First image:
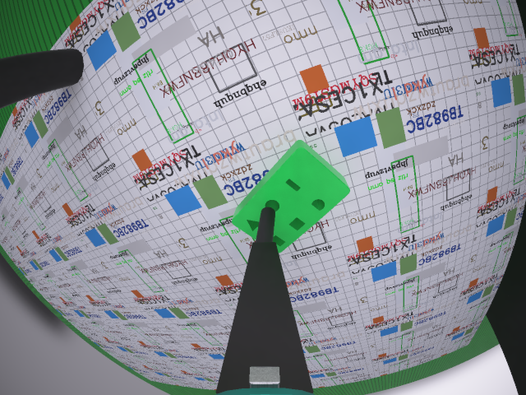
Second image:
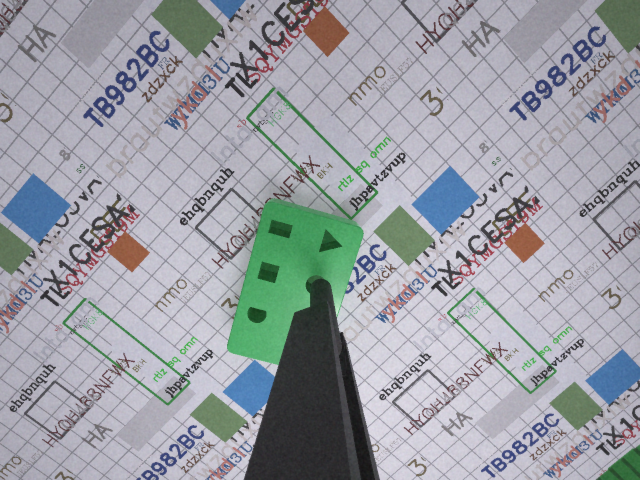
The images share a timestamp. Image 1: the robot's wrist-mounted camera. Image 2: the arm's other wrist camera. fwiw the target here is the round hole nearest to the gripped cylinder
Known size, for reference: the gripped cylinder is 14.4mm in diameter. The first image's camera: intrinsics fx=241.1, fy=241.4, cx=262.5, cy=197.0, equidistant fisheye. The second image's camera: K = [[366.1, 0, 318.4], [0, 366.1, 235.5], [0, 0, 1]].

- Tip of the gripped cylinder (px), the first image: [268, 213]
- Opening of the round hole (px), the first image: [272, 206]
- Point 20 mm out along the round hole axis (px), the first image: [271, 217]
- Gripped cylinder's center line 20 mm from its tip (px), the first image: [266, 225]
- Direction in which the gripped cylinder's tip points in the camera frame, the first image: [0.09, -0.50, 0.86]
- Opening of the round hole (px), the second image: [316, 285]
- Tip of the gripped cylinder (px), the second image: [320, 289]
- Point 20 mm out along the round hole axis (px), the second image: [316, 295]
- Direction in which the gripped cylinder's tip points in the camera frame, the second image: [-0.03, -0.19, 0.98]
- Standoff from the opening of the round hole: 12.7 mm
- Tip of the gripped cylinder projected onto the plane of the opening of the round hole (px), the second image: [320, 282]
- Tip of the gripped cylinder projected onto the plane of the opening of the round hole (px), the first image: [269, 206]
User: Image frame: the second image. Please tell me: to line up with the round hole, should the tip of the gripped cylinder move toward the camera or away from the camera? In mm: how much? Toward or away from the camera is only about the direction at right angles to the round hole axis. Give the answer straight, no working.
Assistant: Away, 1.5 mm
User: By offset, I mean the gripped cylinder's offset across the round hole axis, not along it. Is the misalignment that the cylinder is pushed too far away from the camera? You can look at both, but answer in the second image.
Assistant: No
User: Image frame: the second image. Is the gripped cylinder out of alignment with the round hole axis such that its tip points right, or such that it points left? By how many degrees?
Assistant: 0°
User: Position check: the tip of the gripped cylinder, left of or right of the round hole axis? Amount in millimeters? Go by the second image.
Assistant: Right, 3.0 mm
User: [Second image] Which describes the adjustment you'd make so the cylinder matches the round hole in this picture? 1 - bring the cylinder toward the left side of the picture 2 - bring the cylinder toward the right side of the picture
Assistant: 1
